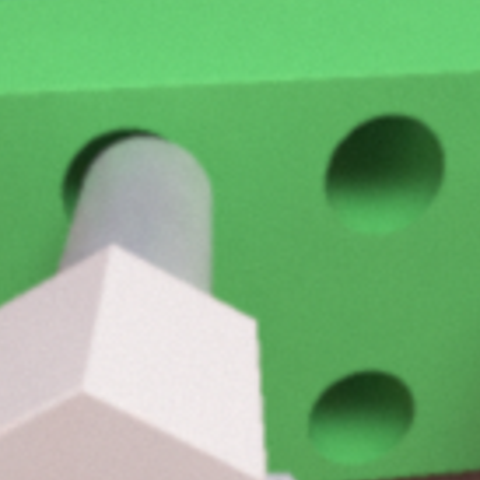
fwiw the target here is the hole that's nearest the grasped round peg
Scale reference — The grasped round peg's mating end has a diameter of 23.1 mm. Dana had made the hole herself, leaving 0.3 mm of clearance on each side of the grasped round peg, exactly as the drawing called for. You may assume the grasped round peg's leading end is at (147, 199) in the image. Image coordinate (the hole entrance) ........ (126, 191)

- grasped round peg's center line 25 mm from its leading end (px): (140, 247)
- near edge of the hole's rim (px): (105, 132)
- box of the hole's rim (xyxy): [61, 128, 190, 251]
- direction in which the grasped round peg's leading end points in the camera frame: [0.00, -0.50, 0.87]
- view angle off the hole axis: 24°
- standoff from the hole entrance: 4 mm
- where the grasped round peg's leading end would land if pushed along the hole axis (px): (144, 189)
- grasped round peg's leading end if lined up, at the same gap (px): (130, 200)
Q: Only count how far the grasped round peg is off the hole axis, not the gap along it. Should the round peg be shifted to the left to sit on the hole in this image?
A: Yes
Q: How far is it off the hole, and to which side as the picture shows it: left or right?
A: 3 mm to the right
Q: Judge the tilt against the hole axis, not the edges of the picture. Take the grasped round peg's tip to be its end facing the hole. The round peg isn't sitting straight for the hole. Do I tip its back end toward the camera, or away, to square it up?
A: Away
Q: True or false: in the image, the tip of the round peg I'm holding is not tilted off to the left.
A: True
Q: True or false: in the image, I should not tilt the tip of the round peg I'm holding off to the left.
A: False
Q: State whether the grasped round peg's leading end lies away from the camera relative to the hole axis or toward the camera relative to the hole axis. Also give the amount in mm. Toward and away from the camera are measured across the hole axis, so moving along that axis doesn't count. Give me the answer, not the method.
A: 1 mm away
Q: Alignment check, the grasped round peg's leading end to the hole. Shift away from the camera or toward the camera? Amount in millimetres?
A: 1 mm toward
